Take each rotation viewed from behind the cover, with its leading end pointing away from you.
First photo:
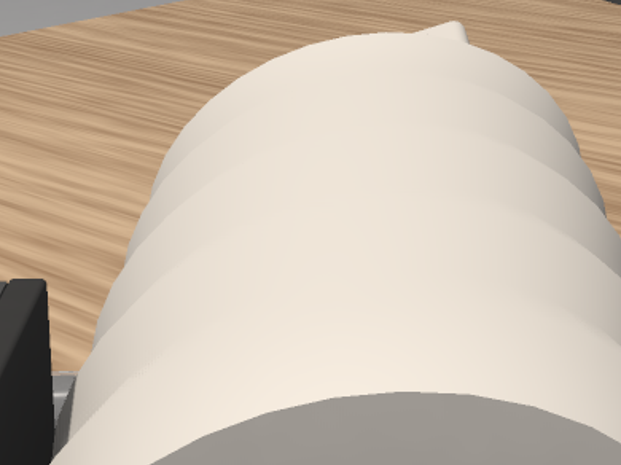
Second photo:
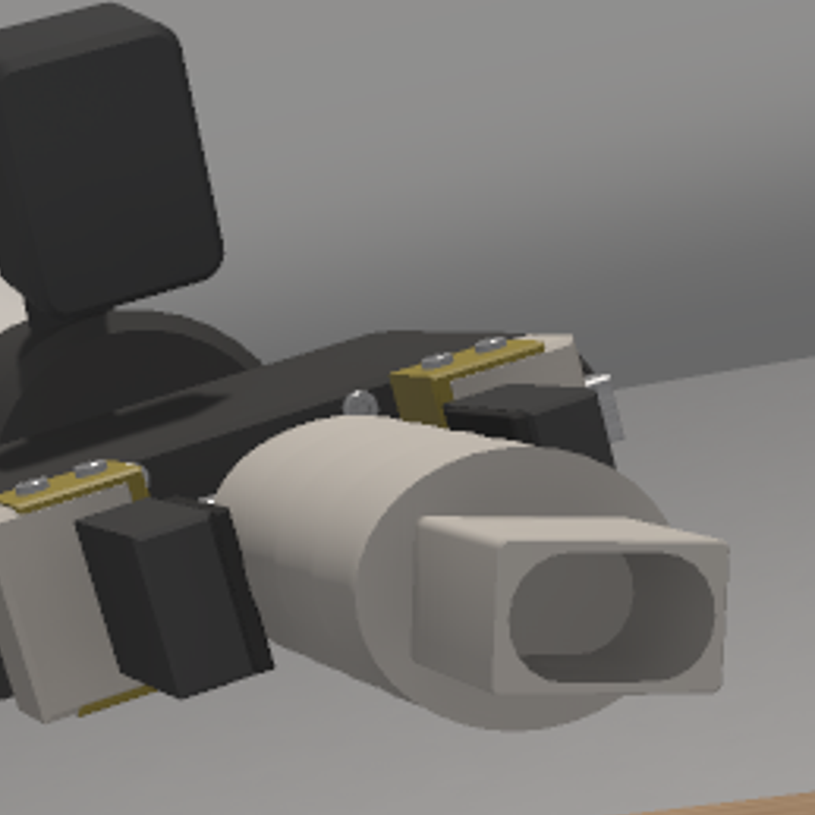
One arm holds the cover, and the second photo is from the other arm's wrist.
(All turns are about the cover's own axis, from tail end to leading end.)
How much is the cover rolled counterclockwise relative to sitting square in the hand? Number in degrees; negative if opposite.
18

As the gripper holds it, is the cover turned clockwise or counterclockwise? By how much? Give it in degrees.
counterclockwise, 18°
